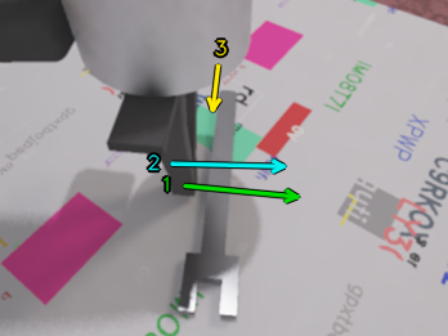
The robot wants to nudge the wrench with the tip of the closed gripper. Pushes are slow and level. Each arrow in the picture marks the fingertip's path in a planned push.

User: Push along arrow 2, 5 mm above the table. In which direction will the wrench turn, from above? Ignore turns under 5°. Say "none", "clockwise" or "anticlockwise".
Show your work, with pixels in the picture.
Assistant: The push goes from [172, 163] to [283, 166].
In the picture, it goes mostly right.
The center of mass is at [218, 192].
The push's line passes above the center of mass.
Pushing right, above the center of mass, turns it clockwise.
Answer: clockwise
